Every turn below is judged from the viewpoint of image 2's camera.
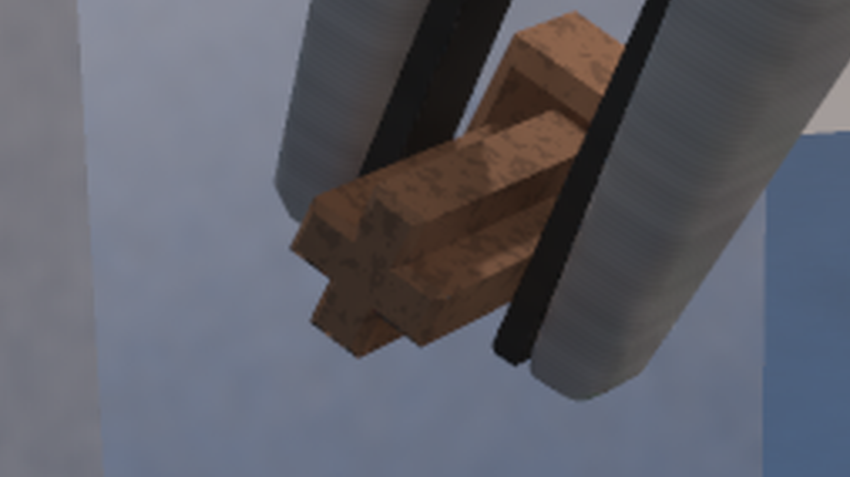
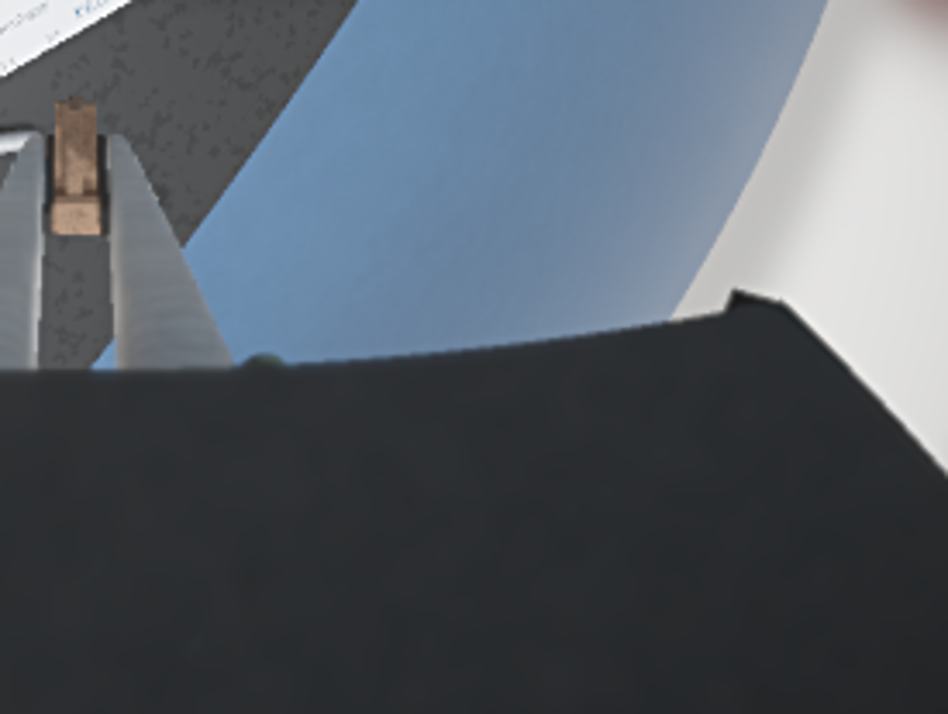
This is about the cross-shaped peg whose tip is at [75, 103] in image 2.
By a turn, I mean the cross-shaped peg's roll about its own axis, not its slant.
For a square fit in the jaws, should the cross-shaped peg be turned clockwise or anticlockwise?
Anticlockwise
